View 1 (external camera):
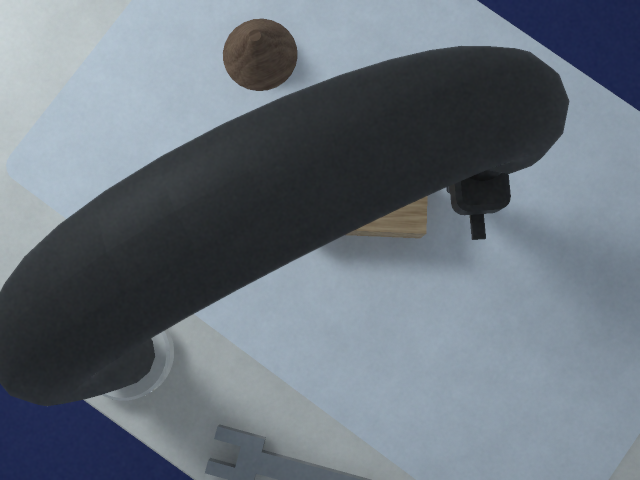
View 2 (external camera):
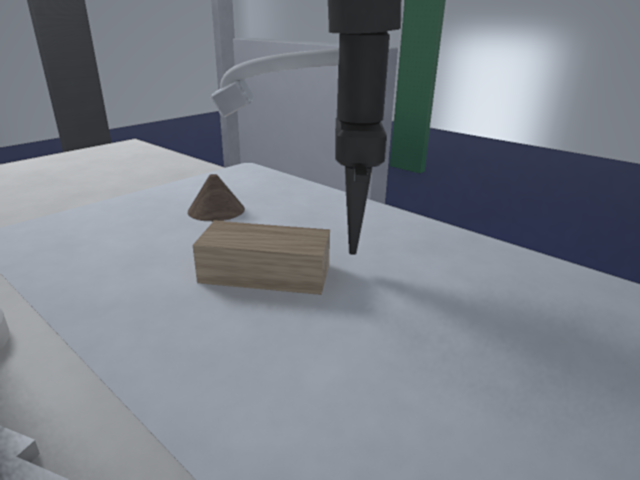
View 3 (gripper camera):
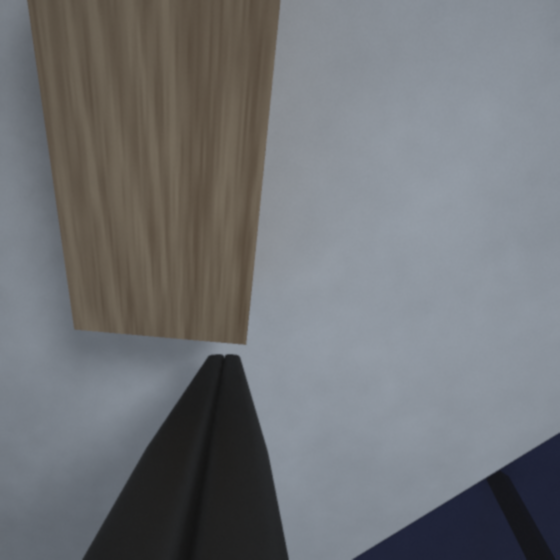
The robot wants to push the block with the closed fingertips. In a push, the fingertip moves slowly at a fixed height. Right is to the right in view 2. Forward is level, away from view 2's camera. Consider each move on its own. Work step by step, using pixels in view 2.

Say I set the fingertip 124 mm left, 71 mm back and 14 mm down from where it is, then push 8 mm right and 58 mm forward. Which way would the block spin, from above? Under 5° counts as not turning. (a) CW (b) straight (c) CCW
Center of mass: (264, 255)
Path: (223, 299) to (242, 268)
Looking along the push, its line passes 23 mm left of the center of mass.
Pushing on the left turns it clockwise.
Answer: a

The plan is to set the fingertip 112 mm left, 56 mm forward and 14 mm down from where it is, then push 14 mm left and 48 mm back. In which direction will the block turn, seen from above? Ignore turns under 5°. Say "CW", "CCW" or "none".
Center of mass: (264, 255)
Path: (253, 239) to (234, 258)
Looking along the push, its line passes 38 mm right of the center of mass.
Pushing on the right turns it counterclockwise.
Answer: CCW

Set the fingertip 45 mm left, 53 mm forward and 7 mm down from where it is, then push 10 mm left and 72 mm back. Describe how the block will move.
Center of mass: (264, 255)
Path: (311, 235) to (299, 266)
Looking along the push, its line passes 38 mm left of the center of mass.
Pushing on the left turns it clockwise.
Answer: It slides, and turns clockwise by about 35° (seen from above).
